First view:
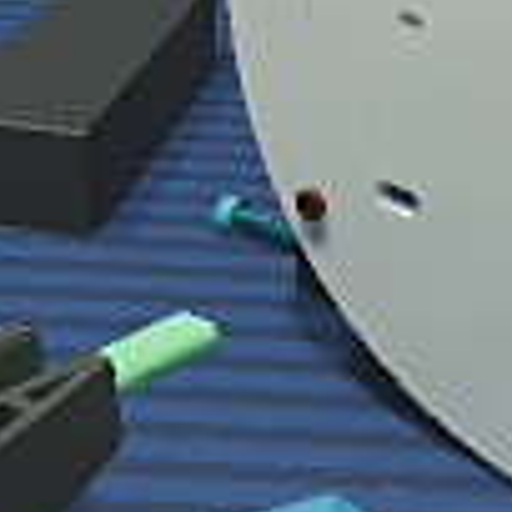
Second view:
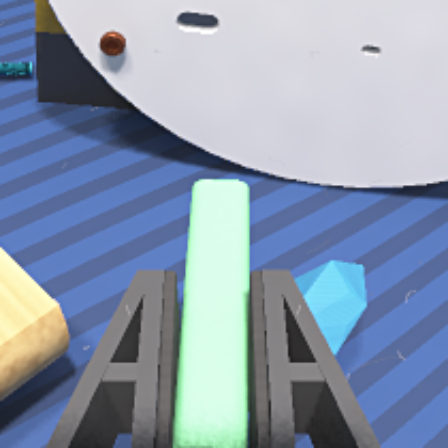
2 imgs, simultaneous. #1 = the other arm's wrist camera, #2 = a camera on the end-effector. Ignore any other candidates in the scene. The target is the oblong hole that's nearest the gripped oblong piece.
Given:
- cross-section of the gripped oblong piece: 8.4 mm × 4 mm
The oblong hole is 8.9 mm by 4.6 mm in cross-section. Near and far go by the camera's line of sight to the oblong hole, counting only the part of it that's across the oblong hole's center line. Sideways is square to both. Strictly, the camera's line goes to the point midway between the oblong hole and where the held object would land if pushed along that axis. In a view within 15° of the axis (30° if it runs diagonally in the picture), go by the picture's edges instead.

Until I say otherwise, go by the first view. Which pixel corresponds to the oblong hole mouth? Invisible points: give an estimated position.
(396, 199)
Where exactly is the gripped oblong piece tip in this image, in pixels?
(196, 330)
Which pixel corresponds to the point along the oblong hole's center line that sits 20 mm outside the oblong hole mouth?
(315, 241)
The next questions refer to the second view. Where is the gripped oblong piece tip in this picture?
(220, 190)
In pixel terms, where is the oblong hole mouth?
(197, 22)
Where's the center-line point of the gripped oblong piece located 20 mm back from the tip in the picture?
(216, 296)
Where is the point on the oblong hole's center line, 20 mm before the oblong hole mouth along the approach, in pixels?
(194, 74)
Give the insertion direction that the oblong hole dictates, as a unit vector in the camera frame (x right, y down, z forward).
[0.01, -0.80, 0.60]
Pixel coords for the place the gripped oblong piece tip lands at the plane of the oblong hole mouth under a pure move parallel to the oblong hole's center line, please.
(221, 25)
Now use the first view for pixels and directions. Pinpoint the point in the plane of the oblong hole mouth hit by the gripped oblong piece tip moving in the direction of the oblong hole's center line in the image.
(421, 209)
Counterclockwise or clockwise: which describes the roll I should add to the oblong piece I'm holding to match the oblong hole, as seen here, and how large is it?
Clockwise, 8°.
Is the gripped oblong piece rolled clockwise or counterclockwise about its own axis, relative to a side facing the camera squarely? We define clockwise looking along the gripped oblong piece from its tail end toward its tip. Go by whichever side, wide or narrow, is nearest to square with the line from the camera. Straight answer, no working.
clockwise
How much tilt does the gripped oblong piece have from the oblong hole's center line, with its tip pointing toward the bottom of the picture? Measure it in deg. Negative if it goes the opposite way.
+2
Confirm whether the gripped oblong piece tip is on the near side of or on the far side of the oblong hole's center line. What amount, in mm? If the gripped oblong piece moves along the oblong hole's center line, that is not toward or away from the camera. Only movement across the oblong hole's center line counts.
near side, 3.6 mm
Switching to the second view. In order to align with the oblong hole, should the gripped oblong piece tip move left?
yes
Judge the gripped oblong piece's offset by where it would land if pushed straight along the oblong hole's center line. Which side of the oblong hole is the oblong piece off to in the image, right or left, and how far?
Right, 4.8 mm
